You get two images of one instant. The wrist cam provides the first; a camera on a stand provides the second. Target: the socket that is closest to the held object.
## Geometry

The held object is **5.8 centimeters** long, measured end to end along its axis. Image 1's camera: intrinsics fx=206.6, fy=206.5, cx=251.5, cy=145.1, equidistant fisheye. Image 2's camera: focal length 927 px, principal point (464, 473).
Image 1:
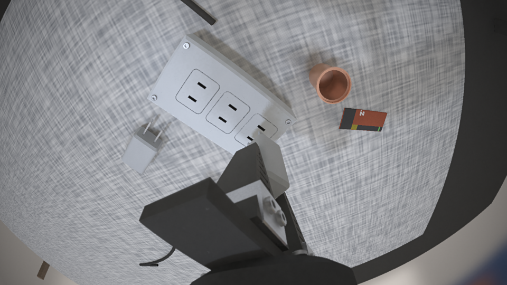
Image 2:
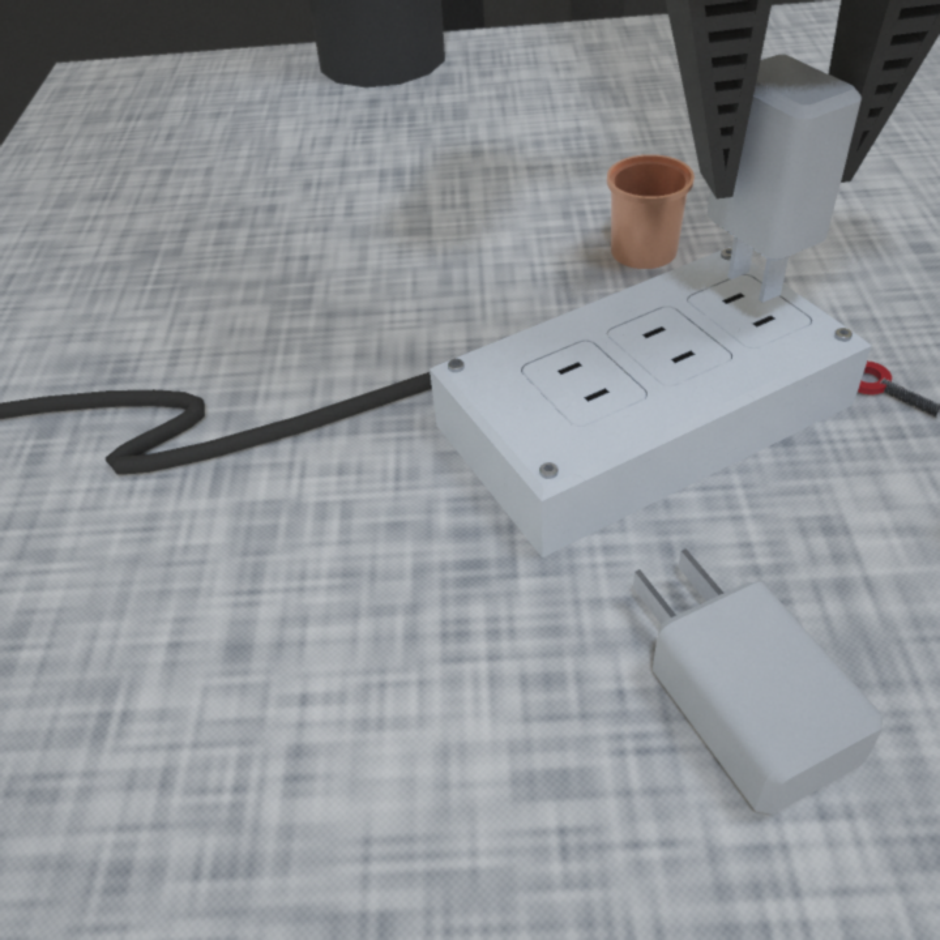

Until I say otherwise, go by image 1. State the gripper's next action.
It's lined up and straight, so push it straight in.
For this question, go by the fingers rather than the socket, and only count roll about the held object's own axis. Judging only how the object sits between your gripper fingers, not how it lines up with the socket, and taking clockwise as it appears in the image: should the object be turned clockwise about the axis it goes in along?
Yes
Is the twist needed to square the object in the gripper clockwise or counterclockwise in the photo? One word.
clockwise
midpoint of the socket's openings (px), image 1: (256, 133)
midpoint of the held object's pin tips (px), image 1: (256, 139)
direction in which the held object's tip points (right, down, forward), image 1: [-0.04, -0.54, 0.84]
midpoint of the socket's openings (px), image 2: (748, 309)
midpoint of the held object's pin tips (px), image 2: (753, 286)
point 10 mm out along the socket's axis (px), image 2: (754, 279)
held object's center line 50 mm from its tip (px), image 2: (787, 110)
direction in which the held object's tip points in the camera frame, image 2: [0.07, 0.69, 0.73]
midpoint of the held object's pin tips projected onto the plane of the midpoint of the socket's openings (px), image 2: (749, 310)
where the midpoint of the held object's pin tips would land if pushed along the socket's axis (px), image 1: (255, 134)
